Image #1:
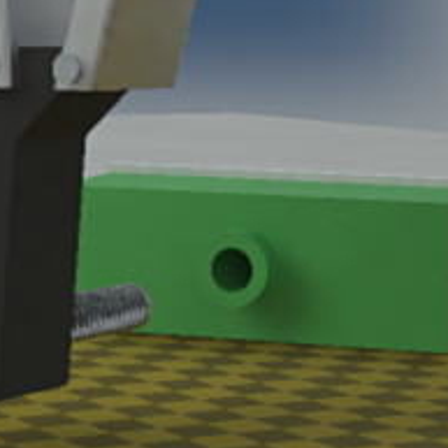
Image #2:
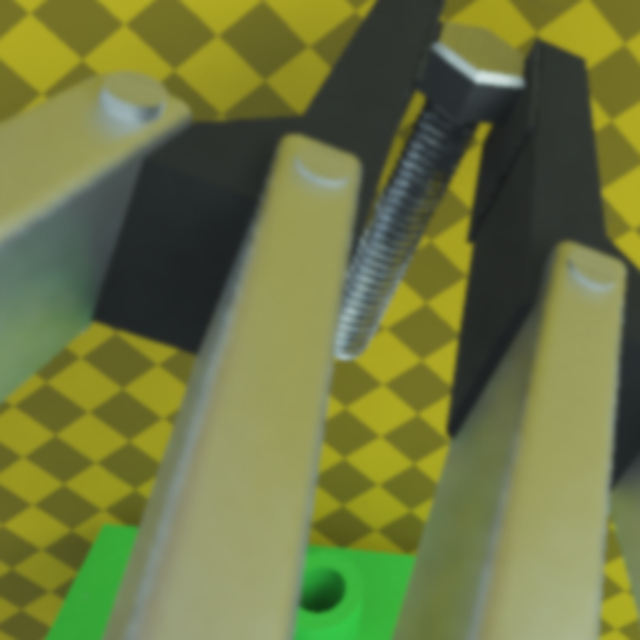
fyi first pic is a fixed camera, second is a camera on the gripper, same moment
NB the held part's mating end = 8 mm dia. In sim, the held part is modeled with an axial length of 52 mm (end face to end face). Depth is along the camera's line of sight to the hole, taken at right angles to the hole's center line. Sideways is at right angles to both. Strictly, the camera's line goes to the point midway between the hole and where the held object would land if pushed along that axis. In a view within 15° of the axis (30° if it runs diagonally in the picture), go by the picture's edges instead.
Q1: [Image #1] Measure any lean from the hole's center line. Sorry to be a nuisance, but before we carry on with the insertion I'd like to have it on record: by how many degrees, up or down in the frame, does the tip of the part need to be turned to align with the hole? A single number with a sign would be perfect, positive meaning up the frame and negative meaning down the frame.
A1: +7°

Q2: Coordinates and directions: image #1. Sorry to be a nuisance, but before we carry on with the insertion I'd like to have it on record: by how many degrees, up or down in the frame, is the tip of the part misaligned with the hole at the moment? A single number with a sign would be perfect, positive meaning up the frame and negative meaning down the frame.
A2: -7°

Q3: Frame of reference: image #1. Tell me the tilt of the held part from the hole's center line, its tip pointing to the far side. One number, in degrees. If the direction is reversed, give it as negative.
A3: -14

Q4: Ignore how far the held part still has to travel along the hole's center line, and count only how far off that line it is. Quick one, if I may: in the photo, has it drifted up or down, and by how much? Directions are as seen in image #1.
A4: Up, 0.7 mm

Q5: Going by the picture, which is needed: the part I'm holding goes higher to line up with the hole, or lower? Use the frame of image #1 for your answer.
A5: lower
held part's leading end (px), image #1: [133, 306]
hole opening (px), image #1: [231, 269]
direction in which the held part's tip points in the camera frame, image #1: [0.53, 0.12, 0.84]
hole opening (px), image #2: [320, 589]
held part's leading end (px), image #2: [341, 339]
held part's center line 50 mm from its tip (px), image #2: [476, 62]
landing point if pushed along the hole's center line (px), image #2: [319, 593]
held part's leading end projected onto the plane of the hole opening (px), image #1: [231, 266]

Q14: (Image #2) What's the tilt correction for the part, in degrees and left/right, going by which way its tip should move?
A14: 16° right

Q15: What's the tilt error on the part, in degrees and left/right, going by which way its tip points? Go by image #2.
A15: 16° left

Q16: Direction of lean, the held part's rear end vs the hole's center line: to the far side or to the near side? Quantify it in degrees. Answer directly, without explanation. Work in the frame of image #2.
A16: near side, 3 degrees
